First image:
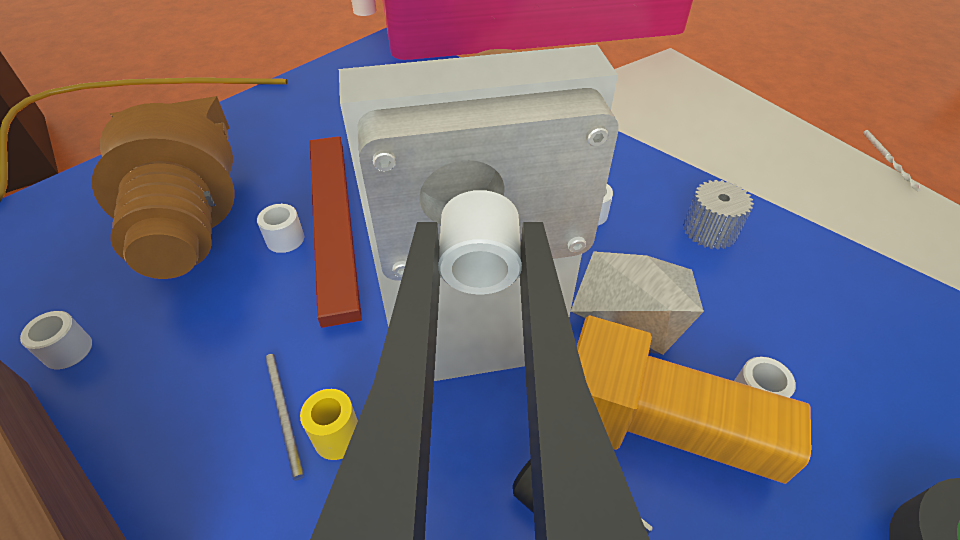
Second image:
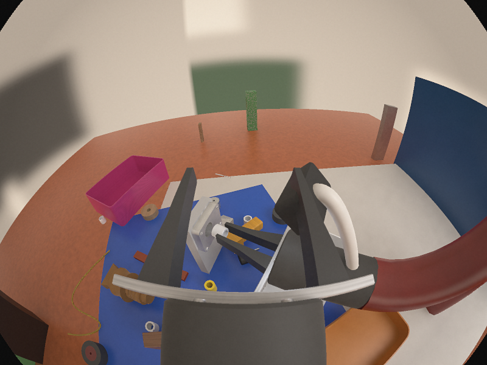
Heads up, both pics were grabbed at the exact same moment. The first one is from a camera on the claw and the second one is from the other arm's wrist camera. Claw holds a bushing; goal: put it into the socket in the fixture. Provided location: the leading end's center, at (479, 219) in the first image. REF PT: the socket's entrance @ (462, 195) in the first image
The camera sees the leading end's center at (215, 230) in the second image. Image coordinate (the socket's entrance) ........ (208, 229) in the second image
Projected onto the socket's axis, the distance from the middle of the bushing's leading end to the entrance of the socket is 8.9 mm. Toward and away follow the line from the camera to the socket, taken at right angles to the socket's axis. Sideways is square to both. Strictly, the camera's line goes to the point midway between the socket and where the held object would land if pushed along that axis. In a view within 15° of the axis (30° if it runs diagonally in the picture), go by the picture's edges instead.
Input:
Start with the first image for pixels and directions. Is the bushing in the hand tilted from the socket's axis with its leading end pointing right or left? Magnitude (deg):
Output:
Right, 11°
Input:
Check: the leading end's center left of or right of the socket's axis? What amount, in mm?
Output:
Right, 3 mm
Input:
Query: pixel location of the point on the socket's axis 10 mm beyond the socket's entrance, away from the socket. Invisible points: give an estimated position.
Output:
(469, 222)
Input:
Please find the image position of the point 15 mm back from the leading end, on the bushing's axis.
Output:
(479, 266)
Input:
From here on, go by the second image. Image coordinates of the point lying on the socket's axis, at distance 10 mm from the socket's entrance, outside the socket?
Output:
(215, 231)
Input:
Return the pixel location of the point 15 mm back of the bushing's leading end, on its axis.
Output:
(224, 234)
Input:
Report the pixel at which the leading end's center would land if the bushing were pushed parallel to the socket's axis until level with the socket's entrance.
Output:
(209, 228)
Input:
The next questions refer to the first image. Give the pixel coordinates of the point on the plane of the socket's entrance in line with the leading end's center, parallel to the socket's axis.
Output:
(473, 195)
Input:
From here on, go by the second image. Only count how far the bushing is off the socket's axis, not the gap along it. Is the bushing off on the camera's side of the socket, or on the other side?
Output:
the other side
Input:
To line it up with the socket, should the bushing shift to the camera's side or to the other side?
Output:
the camera's side
